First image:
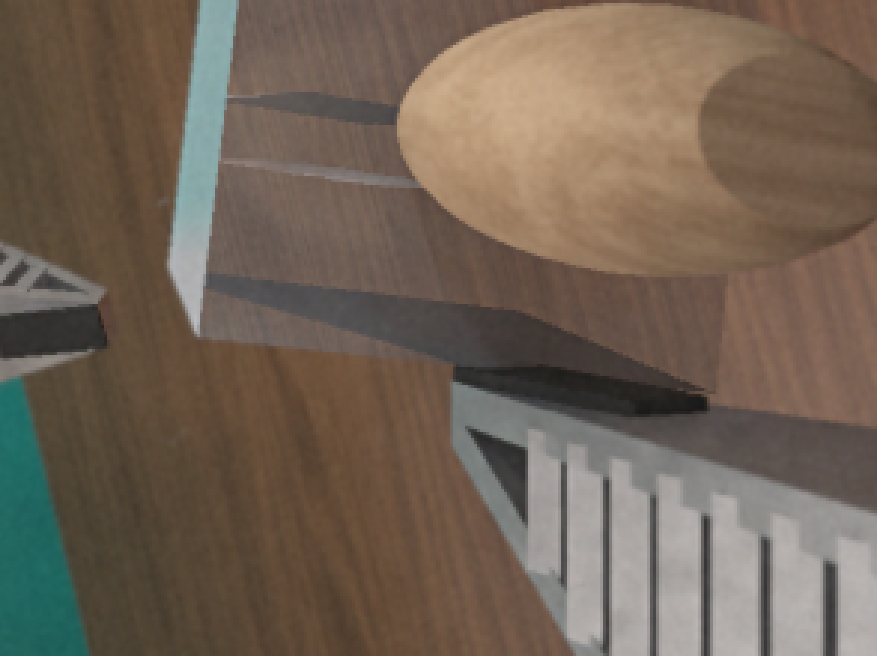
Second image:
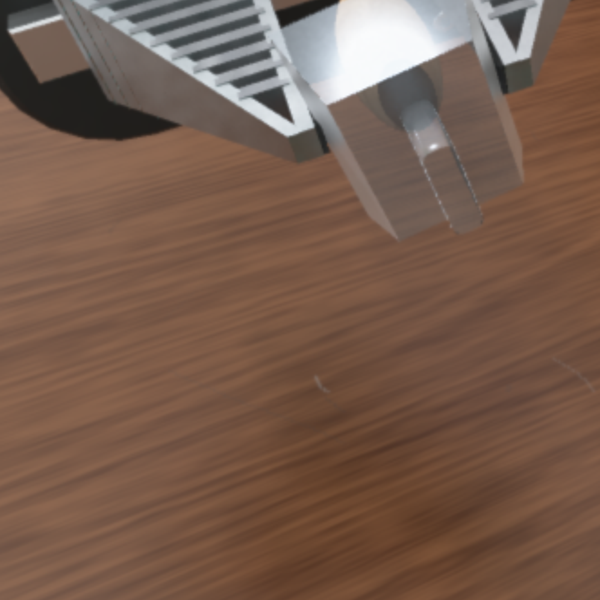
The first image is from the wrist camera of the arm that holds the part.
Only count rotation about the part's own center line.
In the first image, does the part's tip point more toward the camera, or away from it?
Away
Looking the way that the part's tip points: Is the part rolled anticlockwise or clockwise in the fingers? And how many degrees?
Clockwise, 8°
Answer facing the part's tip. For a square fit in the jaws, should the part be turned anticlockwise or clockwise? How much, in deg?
Clockwise, 8°
